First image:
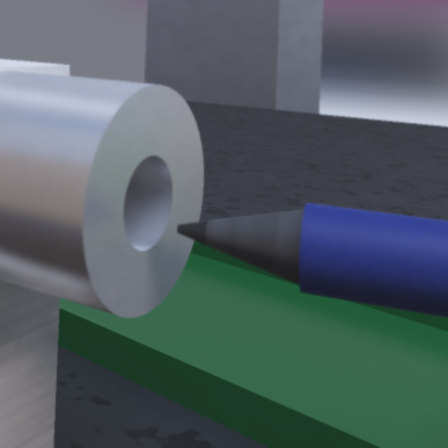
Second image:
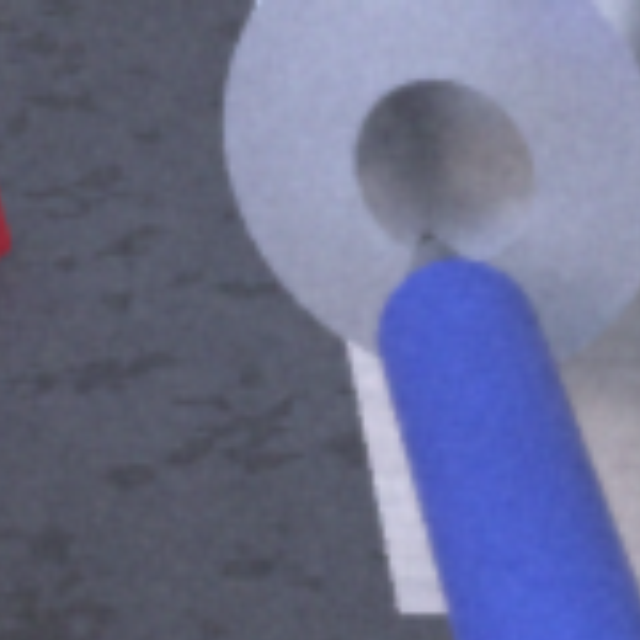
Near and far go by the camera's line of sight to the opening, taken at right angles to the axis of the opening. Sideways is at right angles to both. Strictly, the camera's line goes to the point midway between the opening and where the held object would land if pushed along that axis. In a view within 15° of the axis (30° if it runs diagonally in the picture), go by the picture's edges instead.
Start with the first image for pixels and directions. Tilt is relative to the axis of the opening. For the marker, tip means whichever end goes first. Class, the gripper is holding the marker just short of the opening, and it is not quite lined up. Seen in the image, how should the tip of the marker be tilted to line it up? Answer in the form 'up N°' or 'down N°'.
up 4°
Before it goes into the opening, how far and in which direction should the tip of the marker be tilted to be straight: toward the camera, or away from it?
15° away from the camera
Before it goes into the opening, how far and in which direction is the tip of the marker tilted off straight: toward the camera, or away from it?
15° toward the camera
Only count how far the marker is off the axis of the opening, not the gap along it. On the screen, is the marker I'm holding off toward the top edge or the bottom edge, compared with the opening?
bottom
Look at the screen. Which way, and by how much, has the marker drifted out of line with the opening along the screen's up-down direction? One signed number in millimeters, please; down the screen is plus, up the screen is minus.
+4 mm
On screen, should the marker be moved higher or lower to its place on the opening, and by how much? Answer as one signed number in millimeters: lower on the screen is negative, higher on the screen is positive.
+4 mm
